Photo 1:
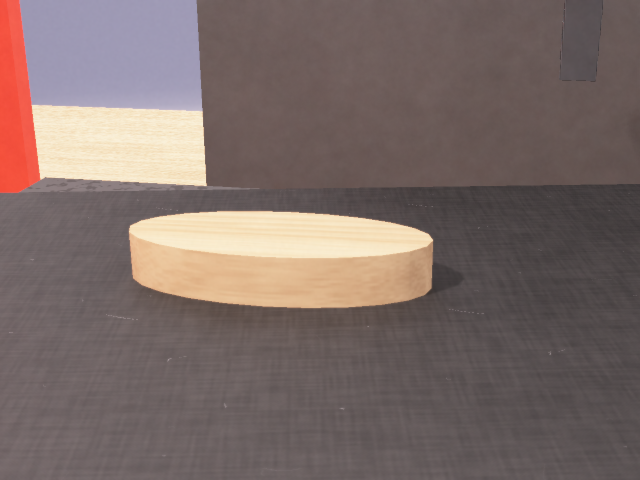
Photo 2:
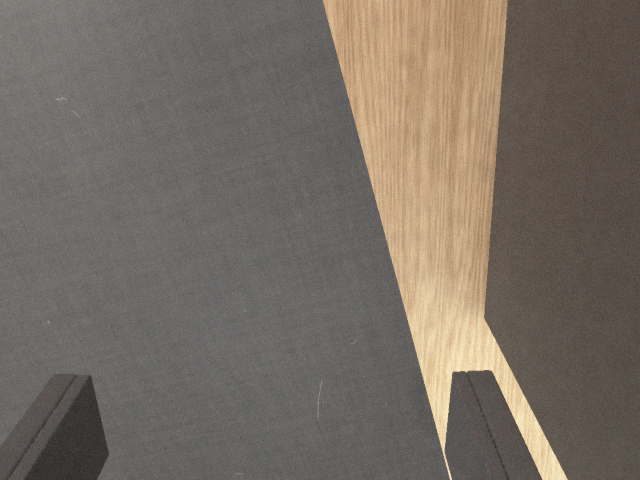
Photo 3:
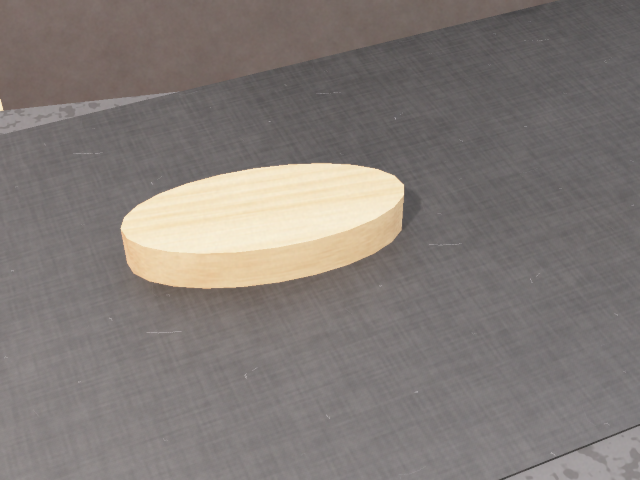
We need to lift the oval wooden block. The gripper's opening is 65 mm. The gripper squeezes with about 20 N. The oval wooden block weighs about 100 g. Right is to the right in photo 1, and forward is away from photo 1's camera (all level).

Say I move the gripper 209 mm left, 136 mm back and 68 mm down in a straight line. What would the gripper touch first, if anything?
The oval wooden block
